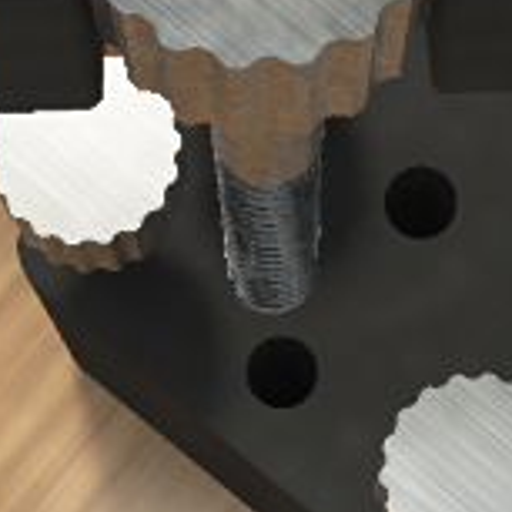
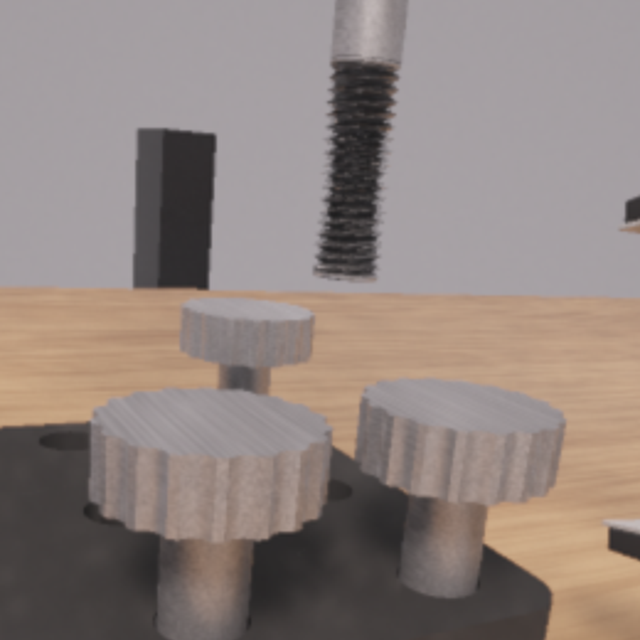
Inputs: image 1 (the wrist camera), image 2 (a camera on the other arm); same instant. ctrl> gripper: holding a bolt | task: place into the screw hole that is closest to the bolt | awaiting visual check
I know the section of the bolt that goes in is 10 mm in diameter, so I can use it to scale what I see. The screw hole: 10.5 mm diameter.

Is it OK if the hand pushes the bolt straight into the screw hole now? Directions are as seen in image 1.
No. Shift the bolt 0.8 mm right. Then push it straight in.
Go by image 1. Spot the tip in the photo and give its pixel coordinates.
x=272, y=272
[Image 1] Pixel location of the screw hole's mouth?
x=282, y=372
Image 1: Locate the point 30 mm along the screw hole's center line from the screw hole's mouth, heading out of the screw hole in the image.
x=280, y=283
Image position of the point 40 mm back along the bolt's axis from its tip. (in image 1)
x=264, y=45
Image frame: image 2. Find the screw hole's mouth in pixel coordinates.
x=319, y=488
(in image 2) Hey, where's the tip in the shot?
x=345, y=277
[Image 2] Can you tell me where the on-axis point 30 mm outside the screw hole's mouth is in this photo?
x=338, y=297
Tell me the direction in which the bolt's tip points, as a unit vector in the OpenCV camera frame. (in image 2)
[-0.09, 0.96, 0.27]
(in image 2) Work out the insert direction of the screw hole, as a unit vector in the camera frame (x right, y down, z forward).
[-0.09, 0.96, 0.28]
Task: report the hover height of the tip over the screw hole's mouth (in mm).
33.0 mm
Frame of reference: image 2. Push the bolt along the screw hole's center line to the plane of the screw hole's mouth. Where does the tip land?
x=324, y=489
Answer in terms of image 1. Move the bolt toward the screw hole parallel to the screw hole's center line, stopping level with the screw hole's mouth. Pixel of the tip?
x=276, y=372
